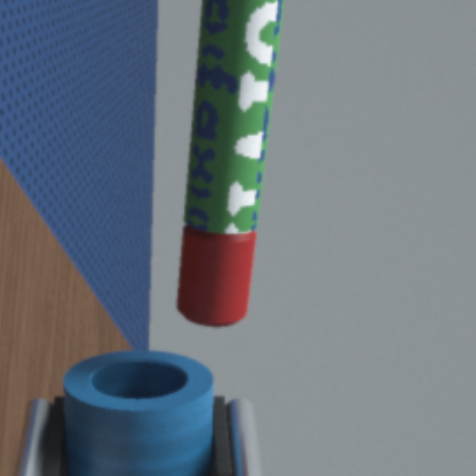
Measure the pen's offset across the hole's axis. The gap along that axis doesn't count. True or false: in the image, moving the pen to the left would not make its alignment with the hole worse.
True

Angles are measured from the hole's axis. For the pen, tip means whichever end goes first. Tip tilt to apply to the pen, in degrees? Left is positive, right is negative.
-4°

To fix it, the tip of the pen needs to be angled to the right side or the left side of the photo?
It needs to be angled to the right side.

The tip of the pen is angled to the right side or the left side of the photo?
It is angled to the left side.

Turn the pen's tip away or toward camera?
toward

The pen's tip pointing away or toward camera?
away

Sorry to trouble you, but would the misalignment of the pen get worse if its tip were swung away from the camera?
Yes

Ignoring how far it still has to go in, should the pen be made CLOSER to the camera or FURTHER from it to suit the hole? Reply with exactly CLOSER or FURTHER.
CLOSER
